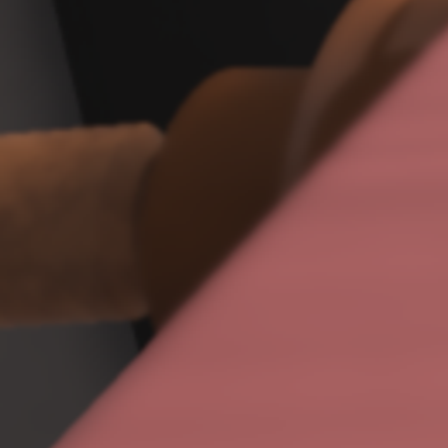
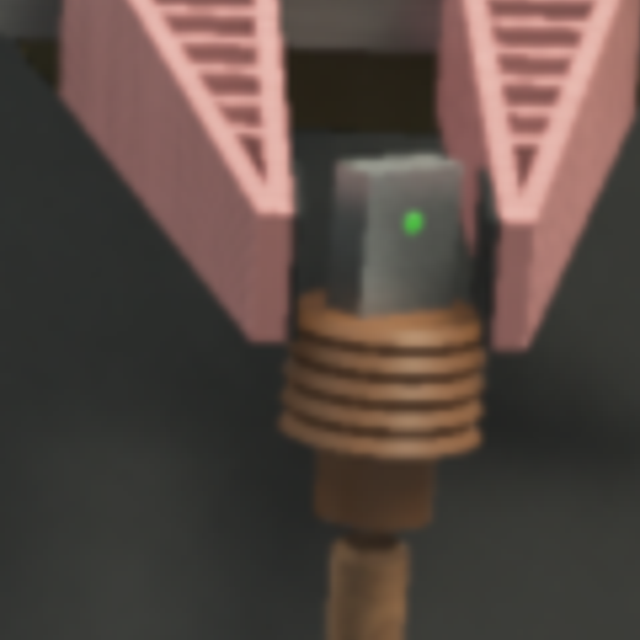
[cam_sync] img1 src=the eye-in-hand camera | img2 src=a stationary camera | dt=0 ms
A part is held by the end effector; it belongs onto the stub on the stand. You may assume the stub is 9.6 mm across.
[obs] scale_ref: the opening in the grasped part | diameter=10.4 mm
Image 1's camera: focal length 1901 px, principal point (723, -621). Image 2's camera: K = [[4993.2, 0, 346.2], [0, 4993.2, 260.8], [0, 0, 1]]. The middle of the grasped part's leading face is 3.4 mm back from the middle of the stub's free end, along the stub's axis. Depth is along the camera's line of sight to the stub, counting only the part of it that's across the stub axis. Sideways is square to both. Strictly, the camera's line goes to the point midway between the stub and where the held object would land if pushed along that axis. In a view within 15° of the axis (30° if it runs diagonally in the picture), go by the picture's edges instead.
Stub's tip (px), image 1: (161, 218)
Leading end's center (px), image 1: (221, 215)
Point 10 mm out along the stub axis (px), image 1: (338, 205)
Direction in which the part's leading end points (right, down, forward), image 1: [-0.94, 0.12, 0.31]
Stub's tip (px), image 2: (371, 541)
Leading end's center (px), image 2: (372, 516)
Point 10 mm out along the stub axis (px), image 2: (375, 468)
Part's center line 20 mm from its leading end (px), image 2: (384, 360)
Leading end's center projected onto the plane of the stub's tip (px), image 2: (371, 540)
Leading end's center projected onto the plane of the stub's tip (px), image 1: (161, 219)
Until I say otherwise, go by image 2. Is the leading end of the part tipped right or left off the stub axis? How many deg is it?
0.9 degrees left
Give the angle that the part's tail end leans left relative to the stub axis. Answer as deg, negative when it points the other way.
-0.9
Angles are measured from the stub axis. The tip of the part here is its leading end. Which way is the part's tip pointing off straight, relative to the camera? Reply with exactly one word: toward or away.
toward
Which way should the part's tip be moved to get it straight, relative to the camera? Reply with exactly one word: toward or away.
away
